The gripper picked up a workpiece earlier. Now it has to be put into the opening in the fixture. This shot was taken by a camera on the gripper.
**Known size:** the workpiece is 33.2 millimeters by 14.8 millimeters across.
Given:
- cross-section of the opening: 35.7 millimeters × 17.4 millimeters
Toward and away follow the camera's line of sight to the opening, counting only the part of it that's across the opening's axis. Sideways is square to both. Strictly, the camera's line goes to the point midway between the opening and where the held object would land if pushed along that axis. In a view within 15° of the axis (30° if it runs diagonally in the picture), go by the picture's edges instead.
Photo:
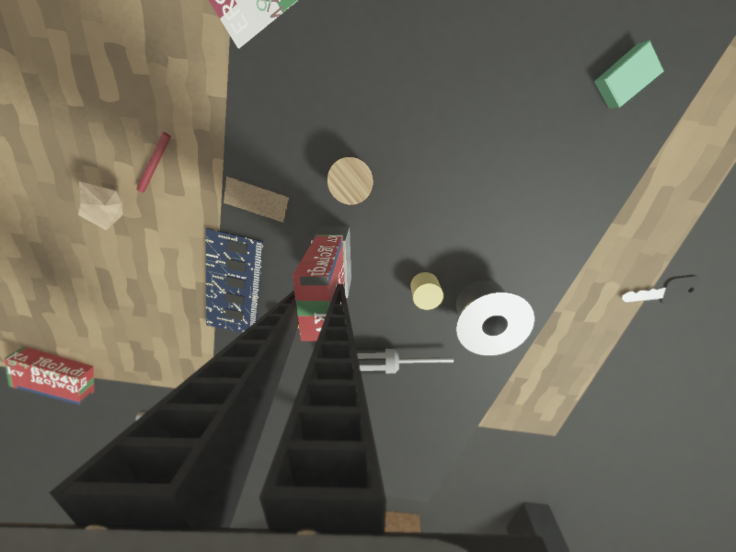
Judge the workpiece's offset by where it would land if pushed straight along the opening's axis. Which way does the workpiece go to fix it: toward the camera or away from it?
Away from the camera, 6 mm.
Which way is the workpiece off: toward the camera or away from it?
Toward the camera, 6 mm.
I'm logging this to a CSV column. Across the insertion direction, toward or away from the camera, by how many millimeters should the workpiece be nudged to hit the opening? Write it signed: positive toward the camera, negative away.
-6
